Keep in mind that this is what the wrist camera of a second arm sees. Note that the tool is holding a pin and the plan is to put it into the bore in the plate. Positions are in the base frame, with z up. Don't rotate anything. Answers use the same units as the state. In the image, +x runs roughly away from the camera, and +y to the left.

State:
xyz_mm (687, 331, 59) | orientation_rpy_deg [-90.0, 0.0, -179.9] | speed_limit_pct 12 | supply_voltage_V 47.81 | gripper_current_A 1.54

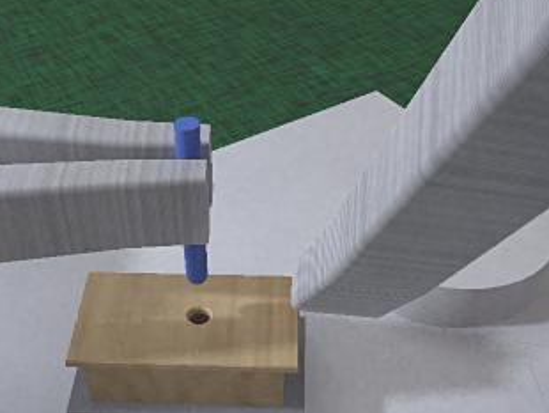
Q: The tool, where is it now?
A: (687, 331, 59)
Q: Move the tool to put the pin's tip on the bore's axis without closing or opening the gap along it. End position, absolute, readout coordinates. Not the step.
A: (686, 331, 59)
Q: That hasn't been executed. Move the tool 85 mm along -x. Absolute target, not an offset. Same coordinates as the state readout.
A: (602, 331, 59)
